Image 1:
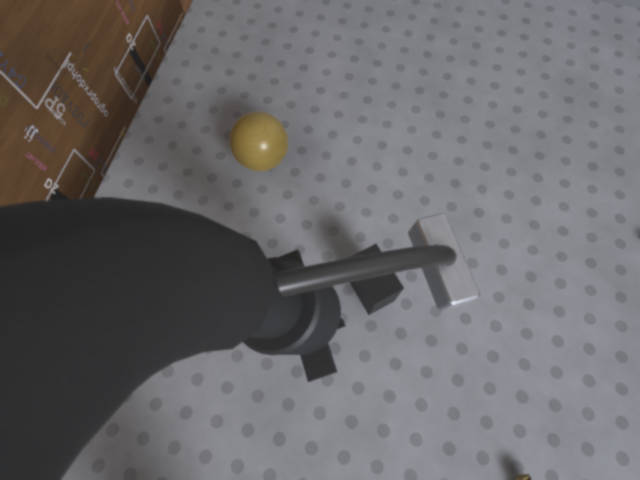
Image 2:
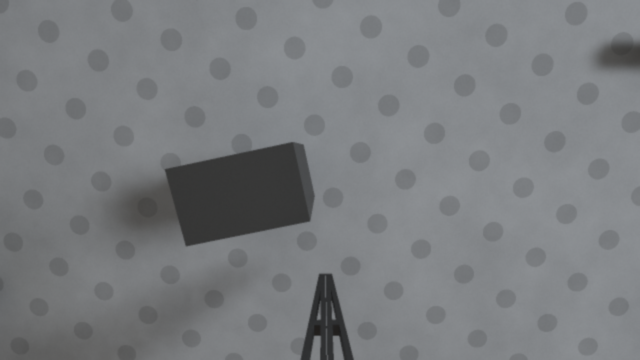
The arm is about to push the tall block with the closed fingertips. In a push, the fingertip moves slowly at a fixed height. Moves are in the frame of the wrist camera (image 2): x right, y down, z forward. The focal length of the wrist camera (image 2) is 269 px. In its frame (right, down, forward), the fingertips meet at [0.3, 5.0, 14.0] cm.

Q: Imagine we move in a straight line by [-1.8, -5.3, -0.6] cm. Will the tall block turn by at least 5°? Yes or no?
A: Yes
